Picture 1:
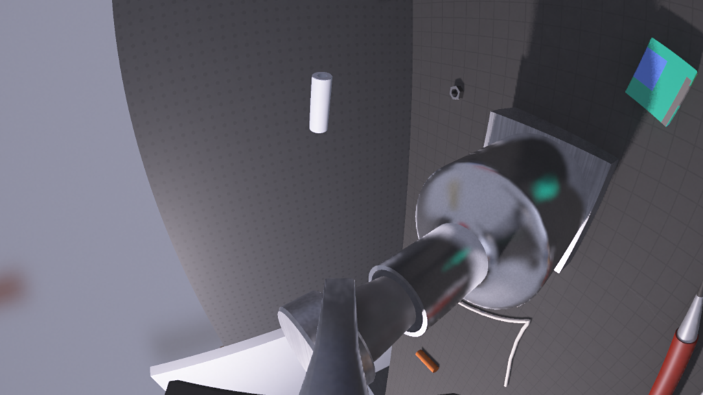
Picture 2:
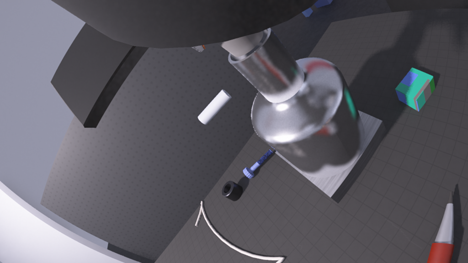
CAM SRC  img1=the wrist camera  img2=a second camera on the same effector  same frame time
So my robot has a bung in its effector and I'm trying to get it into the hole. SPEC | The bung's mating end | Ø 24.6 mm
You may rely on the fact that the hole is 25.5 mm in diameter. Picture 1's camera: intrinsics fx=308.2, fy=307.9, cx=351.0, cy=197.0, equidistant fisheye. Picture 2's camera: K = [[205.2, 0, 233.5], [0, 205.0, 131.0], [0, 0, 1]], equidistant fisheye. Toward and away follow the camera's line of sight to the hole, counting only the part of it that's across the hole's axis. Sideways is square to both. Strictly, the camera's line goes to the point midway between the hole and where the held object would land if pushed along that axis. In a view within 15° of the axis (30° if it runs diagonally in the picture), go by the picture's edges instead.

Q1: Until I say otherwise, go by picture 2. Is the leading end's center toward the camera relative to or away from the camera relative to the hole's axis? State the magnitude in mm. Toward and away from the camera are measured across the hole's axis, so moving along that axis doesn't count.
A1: 0.3 mm away
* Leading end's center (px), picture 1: (394, 302)
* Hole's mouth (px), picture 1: (395, 302)
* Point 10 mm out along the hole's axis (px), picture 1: (373, 317)
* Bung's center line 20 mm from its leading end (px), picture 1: (347, 333)
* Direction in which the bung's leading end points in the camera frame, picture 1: [0.79, -0.34, 0.51]
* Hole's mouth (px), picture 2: (248, 43)
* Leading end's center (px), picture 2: (247, 43)
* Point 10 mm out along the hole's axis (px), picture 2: (236, 30)
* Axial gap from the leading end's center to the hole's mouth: 0.2 mm
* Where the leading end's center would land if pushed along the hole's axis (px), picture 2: (248, 43)
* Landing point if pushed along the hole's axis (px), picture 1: (395, 301)
